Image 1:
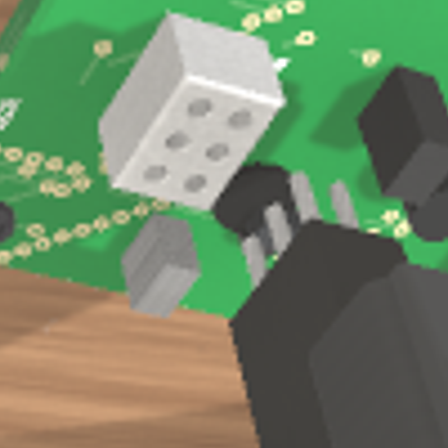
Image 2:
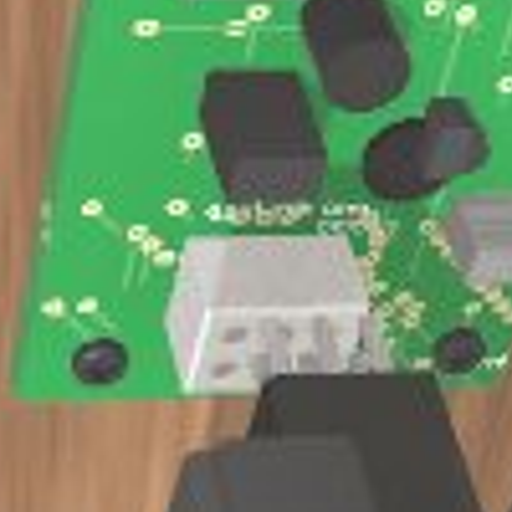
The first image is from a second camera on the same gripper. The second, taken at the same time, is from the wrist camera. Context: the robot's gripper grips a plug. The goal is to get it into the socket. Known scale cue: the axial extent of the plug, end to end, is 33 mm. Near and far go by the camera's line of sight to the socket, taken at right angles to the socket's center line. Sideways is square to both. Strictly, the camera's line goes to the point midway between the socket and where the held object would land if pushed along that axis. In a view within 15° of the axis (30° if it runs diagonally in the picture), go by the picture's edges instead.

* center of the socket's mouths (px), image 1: (198,148)
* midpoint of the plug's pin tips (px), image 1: (293,215)
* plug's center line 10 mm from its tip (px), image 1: (324,317)
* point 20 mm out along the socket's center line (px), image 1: (250,353)
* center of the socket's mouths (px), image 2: (277,353)
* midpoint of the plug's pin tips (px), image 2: (312,340)
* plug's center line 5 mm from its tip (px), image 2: (329,396)
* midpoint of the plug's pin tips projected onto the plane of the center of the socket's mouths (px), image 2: (294,283)
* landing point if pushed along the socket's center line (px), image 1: (278,166)
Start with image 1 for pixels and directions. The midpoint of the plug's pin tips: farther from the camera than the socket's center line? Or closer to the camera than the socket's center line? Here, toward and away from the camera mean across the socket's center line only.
farther
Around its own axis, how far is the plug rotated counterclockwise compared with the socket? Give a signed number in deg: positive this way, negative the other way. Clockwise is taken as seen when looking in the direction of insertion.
0
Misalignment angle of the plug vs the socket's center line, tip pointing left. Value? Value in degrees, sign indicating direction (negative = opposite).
1
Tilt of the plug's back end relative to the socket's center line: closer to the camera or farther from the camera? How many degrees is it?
0°
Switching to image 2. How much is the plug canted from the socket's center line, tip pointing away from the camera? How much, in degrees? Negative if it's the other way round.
1
